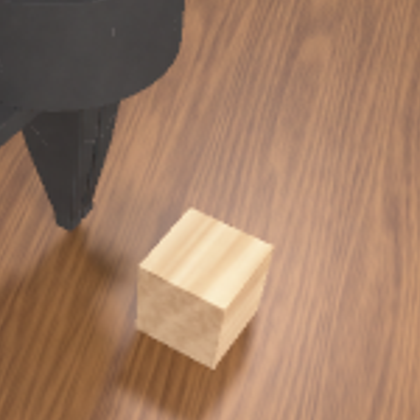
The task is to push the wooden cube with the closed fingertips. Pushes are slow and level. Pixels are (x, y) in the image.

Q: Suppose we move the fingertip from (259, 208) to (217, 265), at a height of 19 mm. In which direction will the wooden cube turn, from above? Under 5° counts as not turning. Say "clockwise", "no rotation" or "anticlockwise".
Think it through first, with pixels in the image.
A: In the image, it goes mostly down.
The center of mass is at (201, 289). Projected to the push's height, it's at (202, 283).
The push's line passes through the center of mass.
Pushing down, through the center of mass, slides it with almost no turn.
Answer: no rotation
